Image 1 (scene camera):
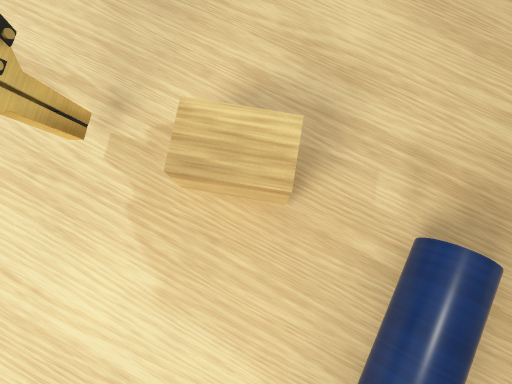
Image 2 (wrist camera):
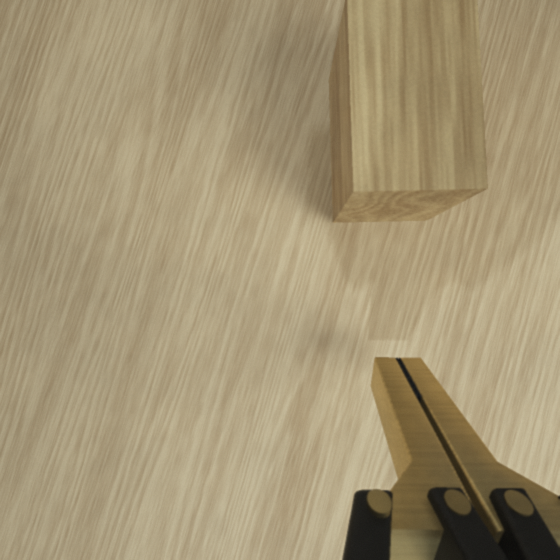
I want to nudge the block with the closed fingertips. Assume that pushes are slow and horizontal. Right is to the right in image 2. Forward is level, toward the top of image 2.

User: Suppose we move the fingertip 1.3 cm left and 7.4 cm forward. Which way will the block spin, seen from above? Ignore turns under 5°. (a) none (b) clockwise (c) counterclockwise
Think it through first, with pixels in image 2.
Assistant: The push goes from (395, 372) to (354, 167).
In image 2, it goes mostly up.
The center of mass is at (393, 123).
The push's line passes left of the center of mass.
Pushing up, left of the center of mass, turns it clockwise.
Answer: b
